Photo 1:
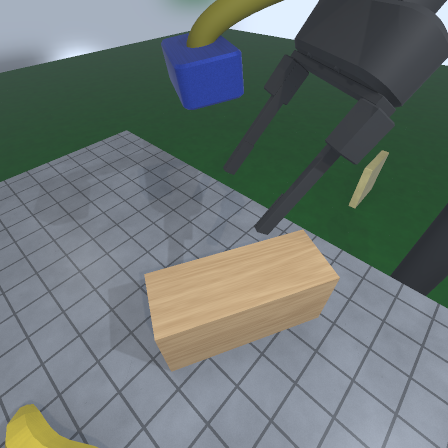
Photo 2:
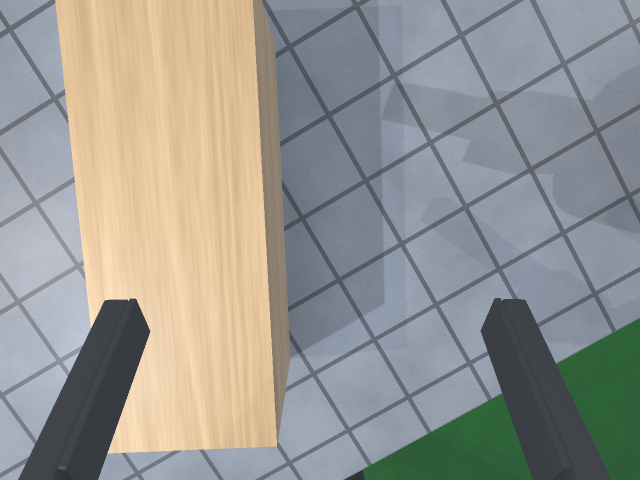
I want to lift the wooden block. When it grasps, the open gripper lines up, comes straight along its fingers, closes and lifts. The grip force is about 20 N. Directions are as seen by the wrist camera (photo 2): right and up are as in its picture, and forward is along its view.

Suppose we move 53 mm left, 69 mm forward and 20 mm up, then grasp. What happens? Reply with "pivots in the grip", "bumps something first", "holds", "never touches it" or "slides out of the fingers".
holds

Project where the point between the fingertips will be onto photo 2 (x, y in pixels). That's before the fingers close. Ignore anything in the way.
(184, 233)
